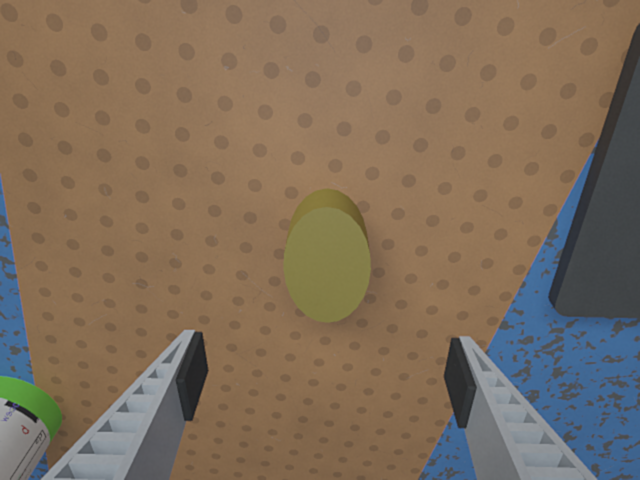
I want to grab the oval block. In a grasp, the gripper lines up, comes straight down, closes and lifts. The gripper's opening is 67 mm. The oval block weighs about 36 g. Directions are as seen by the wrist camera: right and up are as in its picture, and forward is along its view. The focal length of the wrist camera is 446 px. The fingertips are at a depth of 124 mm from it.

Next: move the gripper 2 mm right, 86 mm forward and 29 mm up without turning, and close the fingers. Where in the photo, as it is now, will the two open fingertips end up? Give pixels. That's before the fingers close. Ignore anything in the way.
(256, 243) and (398, 246)

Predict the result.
It's held firmly, and lifts cleanly.
